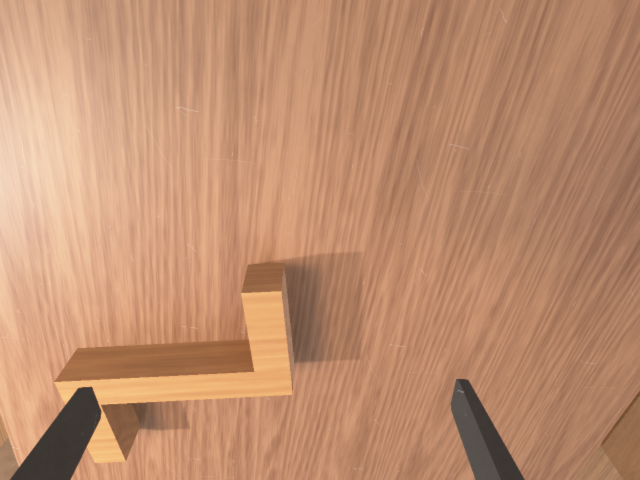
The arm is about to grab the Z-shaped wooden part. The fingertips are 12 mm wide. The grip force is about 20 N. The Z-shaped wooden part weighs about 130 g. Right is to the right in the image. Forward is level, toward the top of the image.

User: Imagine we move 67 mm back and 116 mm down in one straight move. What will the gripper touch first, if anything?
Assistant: Nothing

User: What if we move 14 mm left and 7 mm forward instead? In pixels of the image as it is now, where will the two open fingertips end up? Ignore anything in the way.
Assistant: [36, 382] and [405, 374]

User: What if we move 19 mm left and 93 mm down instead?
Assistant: [144, 237] and [352, 234]

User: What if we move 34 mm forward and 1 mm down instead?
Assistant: [61, 295] and [473, 288]

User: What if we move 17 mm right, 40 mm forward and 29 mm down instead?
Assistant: [165, 219] and [502, 215]
